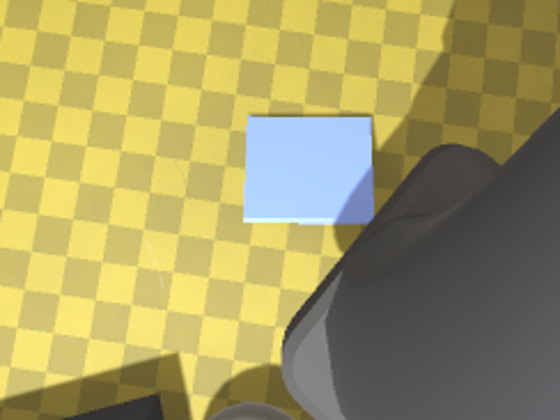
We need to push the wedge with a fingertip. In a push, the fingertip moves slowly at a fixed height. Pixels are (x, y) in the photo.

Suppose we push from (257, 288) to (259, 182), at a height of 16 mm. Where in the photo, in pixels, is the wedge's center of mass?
(308, 180)

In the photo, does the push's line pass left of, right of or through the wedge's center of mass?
Left of it

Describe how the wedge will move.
It slides, and turns clockwise by about 35° (seen from above).
